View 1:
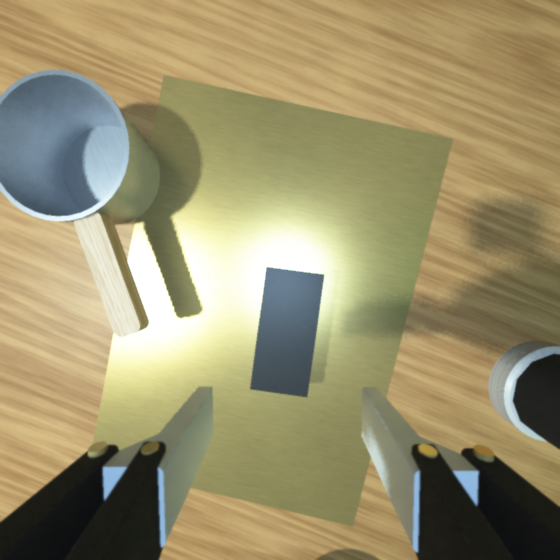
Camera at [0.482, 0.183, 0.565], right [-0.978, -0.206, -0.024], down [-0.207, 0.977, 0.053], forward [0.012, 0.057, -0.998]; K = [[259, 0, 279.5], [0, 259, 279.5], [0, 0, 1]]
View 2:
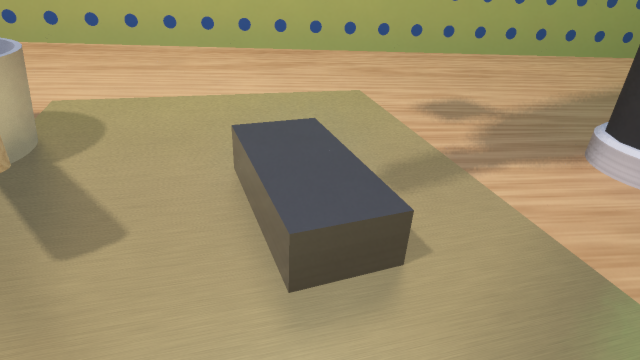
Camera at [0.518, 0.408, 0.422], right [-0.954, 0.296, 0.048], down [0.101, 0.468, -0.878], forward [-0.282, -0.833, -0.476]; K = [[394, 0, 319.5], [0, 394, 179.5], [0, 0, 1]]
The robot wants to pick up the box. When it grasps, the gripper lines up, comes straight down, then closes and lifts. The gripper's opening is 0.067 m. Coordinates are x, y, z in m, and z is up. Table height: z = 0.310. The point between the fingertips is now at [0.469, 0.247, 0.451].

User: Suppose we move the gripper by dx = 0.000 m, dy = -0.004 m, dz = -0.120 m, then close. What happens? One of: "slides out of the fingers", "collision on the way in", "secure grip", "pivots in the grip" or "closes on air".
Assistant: secure grip

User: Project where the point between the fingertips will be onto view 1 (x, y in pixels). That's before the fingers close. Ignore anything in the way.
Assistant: [286, 333]

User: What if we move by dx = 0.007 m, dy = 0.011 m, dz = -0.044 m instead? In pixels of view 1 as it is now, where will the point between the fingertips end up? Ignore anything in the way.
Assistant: [271, 386]

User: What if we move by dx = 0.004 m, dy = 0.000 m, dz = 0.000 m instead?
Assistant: [278, 409]

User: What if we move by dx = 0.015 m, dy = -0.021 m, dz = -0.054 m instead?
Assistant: [270, 329]

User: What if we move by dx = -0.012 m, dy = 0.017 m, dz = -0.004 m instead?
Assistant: [304, 446]
